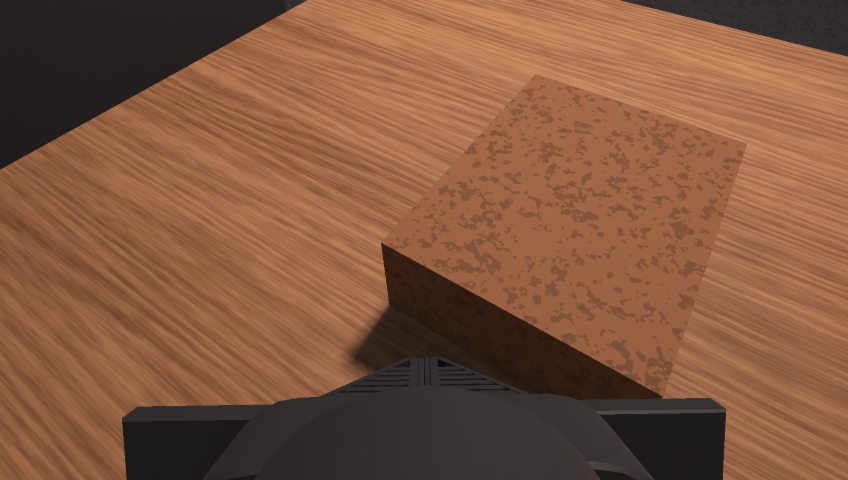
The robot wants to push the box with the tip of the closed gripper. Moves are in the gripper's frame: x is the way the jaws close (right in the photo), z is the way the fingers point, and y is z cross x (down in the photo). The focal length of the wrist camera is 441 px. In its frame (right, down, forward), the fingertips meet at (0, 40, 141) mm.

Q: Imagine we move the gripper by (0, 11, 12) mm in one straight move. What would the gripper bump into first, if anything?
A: Nothing

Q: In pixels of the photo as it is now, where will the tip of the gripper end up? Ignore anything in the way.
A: (424, 384)

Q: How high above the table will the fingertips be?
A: 20 mm

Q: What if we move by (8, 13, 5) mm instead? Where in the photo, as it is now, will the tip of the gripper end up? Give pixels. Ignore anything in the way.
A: (448, 397)

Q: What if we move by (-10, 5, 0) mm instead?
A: (393, 382)

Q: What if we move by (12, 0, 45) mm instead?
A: (451, 326)
